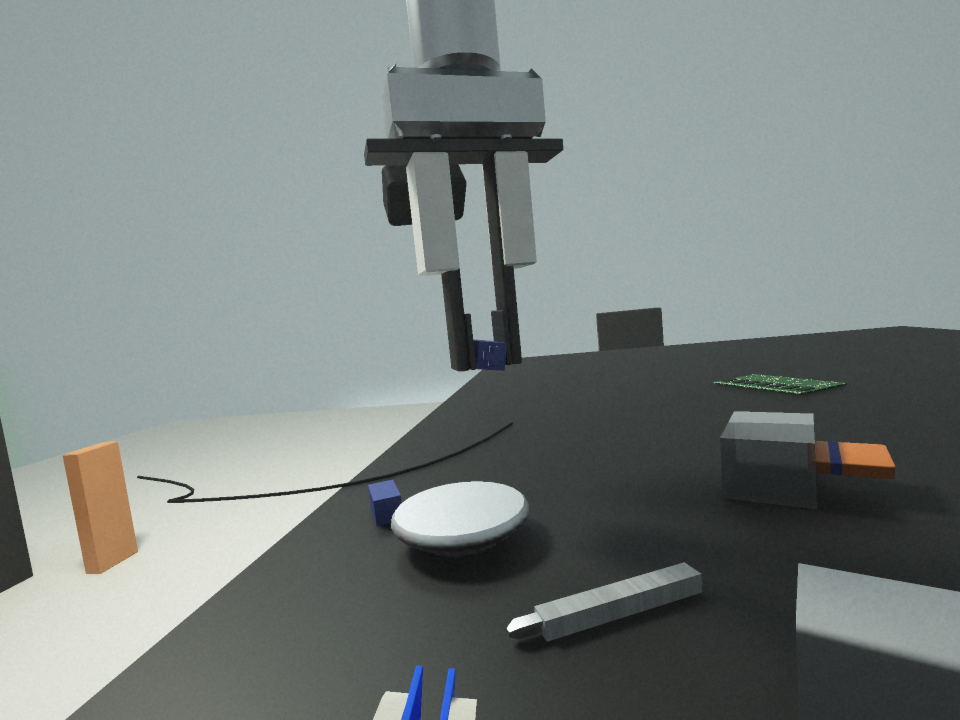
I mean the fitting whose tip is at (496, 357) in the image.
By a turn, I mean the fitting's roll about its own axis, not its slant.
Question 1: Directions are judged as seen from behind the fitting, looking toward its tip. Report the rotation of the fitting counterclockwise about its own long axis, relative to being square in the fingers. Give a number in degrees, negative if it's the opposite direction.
11
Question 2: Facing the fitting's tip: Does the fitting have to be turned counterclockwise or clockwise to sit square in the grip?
counterclockwise
